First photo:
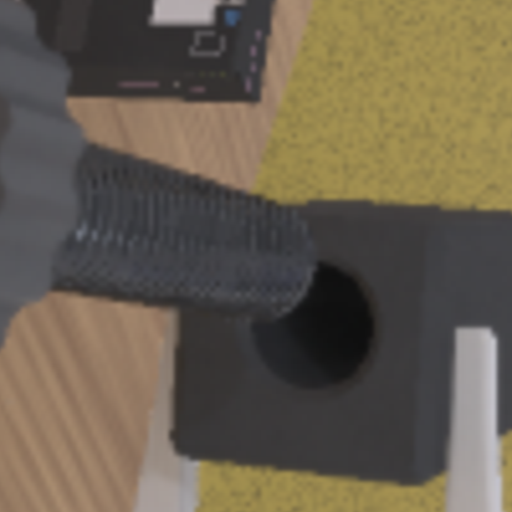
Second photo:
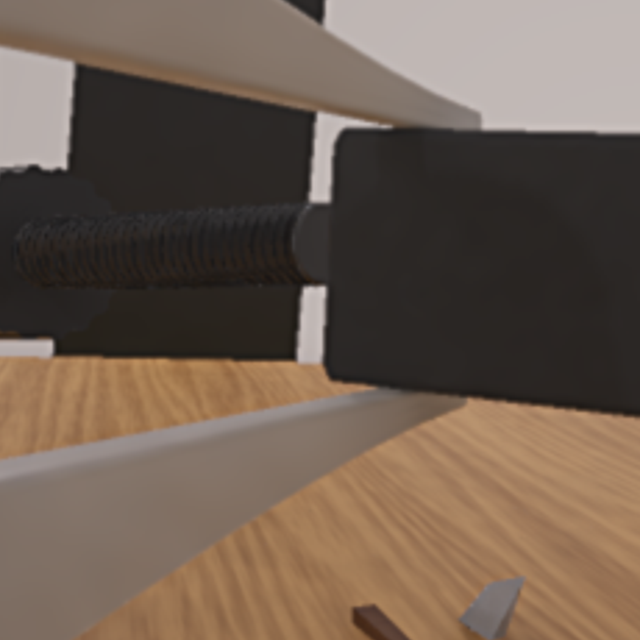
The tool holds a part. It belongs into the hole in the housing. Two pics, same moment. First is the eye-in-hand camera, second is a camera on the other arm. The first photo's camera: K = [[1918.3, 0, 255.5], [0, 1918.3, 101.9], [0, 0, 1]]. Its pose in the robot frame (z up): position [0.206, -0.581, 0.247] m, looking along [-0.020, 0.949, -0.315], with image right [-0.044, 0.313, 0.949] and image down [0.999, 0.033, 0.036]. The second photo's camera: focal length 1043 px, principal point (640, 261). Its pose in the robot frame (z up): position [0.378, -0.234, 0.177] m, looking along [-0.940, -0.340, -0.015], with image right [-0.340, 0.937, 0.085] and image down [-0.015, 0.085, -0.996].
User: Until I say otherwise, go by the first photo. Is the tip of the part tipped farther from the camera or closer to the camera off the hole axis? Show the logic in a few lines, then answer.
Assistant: Tip at (259, 260)
50 mm back along its center line: (65, 214)
If it were straight, that would be at (93, 281)
The difference has a component of 18.2 px farther from the camera
At about 9.0 px/mm, that's 18.2 / 9.0 = 2.0 mm
Its back end leans asin(2.0 / 50) = 2° that way, so its tip points closer to the camera
Answer: closer
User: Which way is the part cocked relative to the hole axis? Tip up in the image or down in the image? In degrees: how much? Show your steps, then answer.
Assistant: Tip at (259, 260)
50 mm back along its center line: (65, 214)
If it were straight, that would be at (93, 281)
The difference has a component of 71.6 px up in the image
At about 9.87 px/mm, that's 71.6 / 9.87 = 7.3 mm
Its back end leans asin(7.3 / 50) = 8° that way, so its tip points down in the image
Answer: down, 8°
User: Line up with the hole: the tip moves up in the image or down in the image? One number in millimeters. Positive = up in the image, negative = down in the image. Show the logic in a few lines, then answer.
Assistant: Tip at (259, 260), hole at (308, 326)
Gap along the axis ≈ 20.5 mm
Pushed straight in, it lands at (310, 253)
Its miss has a component of 70.8 px up in the image
Scale that way ≈ 7.42 px/mm
Offset = 70.8 / 7.42 = 9.5 mm
Answer: -9.5
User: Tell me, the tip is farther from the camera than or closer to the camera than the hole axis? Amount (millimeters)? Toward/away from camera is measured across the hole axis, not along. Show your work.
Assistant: The first photo: tip at (259, 260), hole at (308, 326)
The second photo: tip at (328, 244), hole at (395, 248)
Let g be the gap along the axis, d the offset away from the first photo's camera, and s the offset downward in the first photo
s ≈ -9.5 mm
In the first photo it looks 3.9 mm out along the axis: 0.32 g + 0.95 d + 0.05 s = 3.9
In the second photo it looks 11.9 mm out along the axis: 0.84 g + 0.13 d + 0.53 s = 11.9
Solving: g = 20.5 mm, d = -2.3 mm
Answer: closer, 2.3 mm
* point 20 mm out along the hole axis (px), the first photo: (258, 338)
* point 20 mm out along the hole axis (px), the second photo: (295, 241)
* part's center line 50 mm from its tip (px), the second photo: (143, 250)
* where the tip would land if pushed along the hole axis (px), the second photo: (426, 250)
